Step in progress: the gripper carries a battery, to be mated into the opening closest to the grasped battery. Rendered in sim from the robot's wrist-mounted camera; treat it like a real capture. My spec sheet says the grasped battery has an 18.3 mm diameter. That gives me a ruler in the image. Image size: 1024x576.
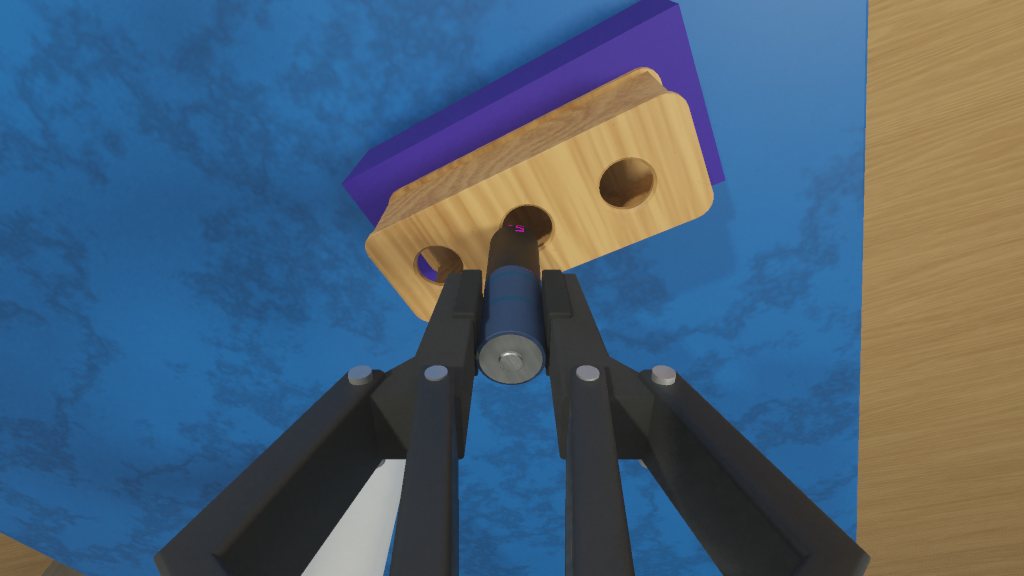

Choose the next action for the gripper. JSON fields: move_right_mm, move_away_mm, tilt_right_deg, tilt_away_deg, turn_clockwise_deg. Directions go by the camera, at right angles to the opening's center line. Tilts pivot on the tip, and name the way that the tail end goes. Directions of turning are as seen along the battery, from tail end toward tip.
{"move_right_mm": 4.8, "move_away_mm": -6.3, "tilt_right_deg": -1, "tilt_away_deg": 4, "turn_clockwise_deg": 0}
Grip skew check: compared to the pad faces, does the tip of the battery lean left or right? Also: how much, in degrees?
1° right
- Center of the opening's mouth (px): (527,229)
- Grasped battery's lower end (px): (514,246)
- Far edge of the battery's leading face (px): (513,267)
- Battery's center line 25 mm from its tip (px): (513,280)
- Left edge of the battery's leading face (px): (489,246)
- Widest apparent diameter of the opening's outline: 50 px
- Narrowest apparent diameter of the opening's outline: 44 px
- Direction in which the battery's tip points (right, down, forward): [0.02, -0.52, 0.85]
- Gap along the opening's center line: 2 mm
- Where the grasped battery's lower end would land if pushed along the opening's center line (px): (514,244)
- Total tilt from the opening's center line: 4°
